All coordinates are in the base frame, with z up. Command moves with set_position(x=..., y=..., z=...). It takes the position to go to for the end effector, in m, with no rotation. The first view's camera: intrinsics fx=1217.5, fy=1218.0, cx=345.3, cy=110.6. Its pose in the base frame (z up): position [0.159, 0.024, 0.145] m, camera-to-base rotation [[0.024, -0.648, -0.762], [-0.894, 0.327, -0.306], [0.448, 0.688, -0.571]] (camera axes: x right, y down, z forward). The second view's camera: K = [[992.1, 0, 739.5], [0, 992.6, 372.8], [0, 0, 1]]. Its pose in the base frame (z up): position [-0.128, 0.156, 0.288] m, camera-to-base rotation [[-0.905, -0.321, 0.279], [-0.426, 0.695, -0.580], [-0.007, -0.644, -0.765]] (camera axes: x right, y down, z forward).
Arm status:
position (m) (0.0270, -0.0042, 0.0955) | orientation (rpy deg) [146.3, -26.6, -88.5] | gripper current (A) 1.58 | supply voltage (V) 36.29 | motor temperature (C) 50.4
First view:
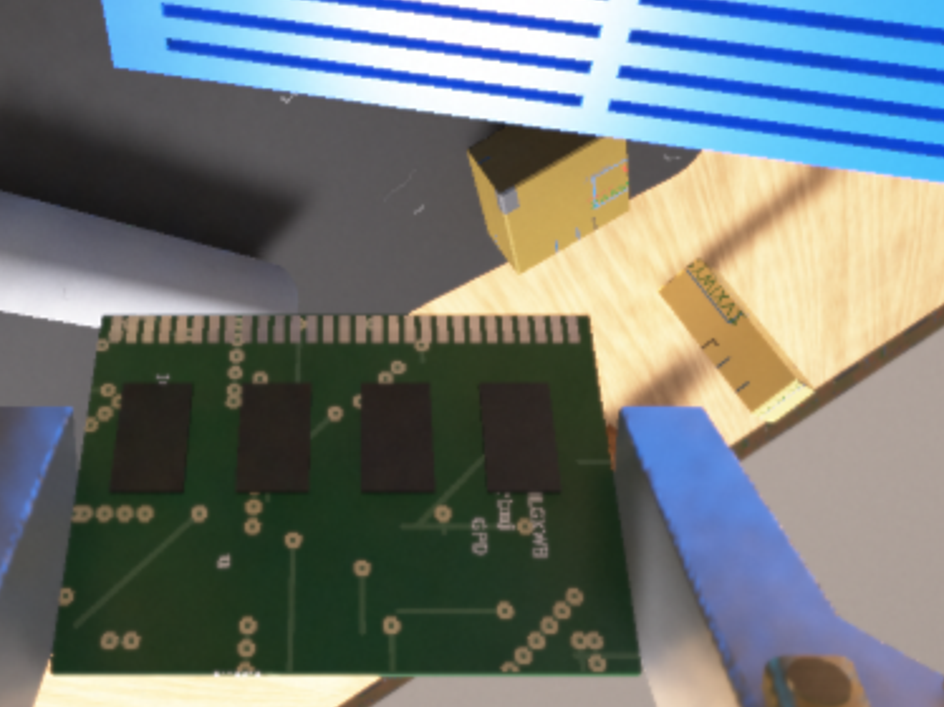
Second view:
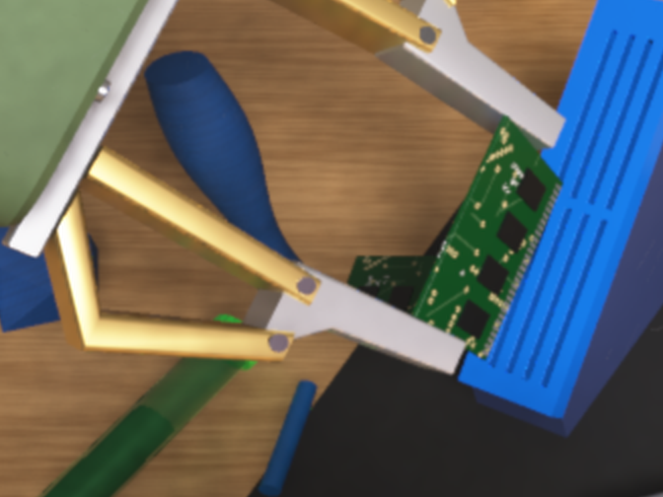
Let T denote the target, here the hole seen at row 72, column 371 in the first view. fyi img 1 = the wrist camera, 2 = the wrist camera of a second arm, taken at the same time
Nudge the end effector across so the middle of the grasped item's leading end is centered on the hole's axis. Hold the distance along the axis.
set_position(x=0.0275, y=-0.0018, z=0.0937)
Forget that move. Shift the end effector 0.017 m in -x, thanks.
set_position(x=0.0100, y=-0.0042, z=0.0955)
